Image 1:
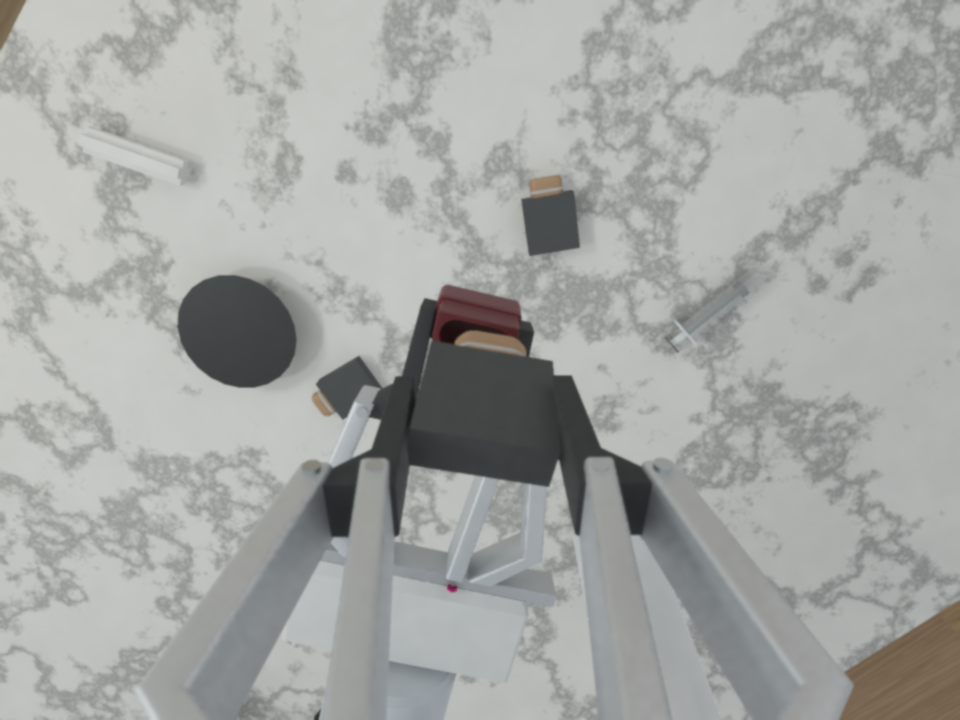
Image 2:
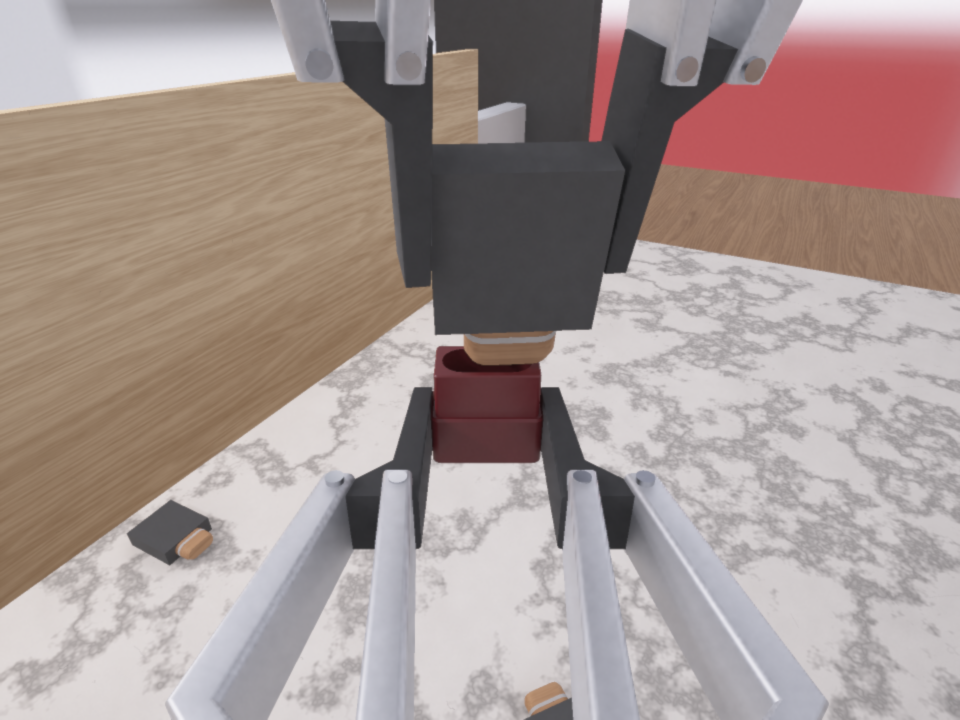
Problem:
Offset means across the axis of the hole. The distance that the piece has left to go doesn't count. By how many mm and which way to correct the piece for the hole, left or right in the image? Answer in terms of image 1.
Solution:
6.0 mm left
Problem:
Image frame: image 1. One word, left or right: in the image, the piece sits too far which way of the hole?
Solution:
right
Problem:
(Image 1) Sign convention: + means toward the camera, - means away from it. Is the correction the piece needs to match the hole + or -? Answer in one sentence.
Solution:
The correction is +.
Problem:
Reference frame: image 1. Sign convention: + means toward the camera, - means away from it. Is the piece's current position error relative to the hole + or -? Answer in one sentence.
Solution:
The error is -.
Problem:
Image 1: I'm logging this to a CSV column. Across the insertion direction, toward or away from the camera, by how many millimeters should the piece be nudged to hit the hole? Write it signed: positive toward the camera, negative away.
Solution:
0.9
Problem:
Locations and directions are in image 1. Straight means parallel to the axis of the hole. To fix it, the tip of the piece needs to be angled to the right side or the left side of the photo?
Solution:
It needs to be angled to the left side.
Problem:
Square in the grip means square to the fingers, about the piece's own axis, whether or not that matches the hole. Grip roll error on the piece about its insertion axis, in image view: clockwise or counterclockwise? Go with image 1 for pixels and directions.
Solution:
clockwise
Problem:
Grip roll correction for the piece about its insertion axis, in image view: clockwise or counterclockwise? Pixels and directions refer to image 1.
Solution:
counterclockwise
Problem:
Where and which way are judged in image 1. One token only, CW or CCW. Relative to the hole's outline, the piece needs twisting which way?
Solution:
CW
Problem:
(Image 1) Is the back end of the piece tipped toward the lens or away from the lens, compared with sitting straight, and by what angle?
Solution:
Away from the lens, 12.1°
